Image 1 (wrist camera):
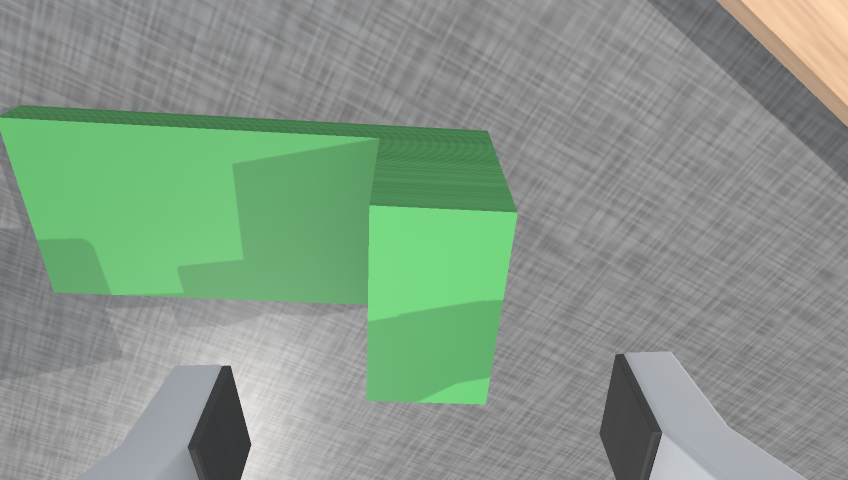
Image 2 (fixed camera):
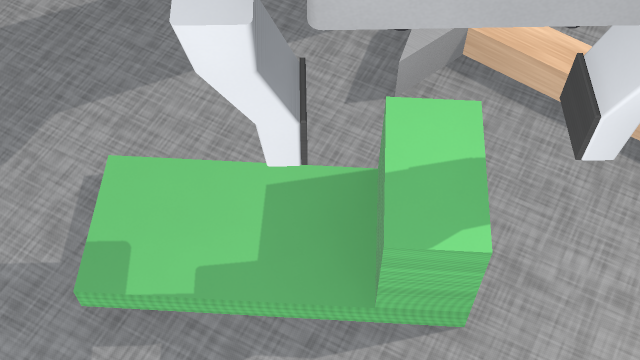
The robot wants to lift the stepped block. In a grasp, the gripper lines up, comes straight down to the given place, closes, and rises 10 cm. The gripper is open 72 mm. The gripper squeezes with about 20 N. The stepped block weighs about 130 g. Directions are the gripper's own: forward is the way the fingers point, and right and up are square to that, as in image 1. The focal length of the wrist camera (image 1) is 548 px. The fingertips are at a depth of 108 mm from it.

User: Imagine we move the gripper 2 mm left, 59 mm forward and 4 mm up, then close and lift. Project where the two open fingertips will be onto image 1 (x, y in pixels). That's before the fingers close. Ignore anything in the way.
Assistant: (286, 239) and (536, 233)

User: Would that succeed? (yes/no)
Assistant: yes

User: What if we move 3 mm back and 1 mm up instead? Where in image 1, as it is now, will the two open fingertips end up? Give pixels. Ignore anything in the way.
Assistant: (237, 412) and (611, 401)

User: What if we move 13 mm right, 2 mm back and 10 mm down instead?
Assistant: (314, 447) and (668, 436)
